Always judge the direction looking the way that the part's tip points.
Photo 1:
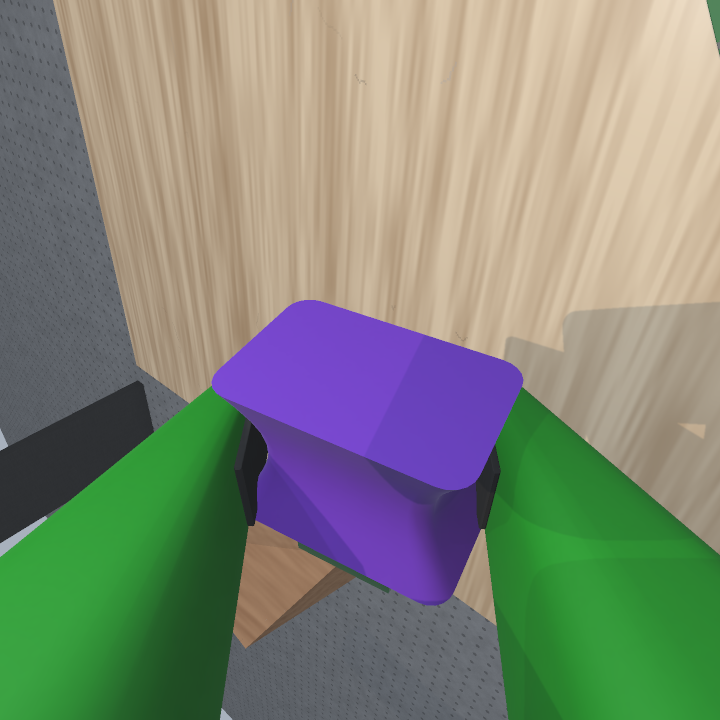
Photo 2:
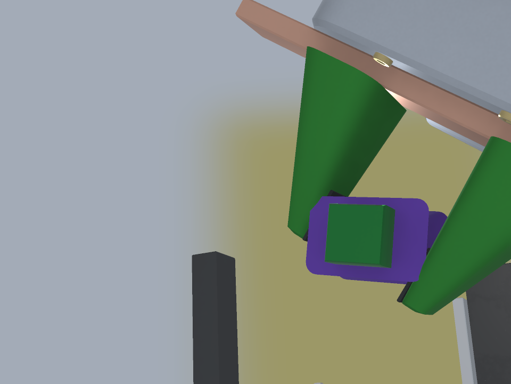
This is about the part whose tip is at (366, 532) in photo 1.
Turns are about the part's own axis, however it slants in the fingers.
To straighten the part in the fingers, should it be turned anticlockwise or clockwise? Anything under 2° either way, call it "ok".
anticlockwise
